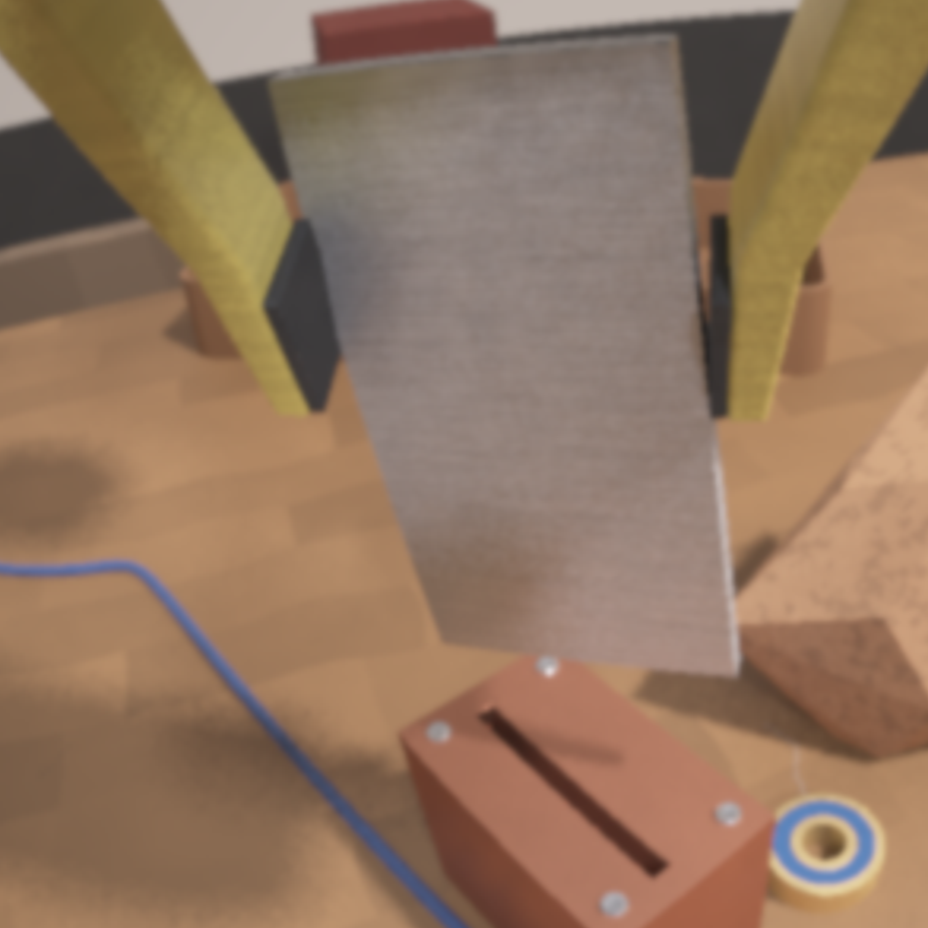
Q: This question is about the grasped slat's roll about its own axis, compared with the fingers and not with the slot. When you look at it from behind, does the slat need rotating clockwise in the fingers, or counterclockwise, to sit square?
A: counterclockwise
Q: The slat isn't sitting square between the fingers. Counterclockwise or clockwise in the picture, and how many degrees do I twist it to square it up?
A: Counterclockwise, 11°
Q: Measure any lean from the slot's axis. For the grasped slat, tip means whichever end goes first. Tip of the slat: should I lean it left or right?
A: Left.
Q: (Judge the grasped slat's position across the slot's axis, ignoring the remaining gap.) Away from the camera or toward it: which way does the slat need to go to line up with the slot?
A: toward
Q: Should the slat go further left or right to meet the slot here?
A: left
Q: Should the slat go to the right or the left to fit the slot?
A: It should go to the left.
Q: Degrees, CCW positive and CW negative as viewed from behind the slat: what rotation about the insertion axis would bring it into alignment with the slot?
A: -34°
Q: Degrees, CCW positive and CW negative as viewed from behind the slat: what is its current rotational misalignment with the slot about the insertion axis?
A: 34°
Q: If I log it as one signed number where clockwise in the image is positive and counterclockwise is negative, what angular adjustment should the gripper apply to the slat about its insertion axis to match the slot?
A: 34°
